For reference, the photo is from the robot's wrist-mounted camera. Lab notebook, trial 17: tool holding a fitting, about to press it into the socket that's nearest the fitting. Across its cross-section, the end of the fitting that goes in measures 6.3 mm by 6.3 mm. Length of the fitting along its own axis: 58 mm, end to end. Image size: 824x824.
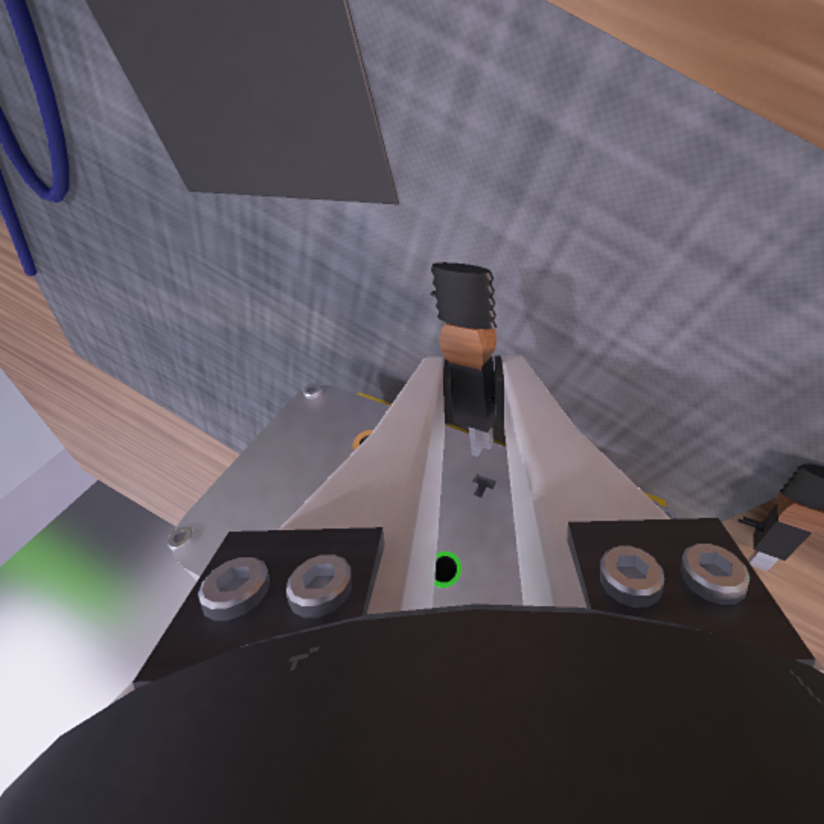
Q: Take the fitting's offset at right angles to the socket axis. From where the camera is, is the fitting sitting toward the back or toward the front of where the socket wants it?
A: back
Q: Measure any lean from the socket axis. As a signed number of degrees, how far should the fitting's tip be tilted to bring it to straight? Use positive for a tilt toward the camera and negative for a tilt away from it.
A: -11°
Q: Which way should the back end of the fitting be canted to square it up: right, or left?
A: It should be canted right.
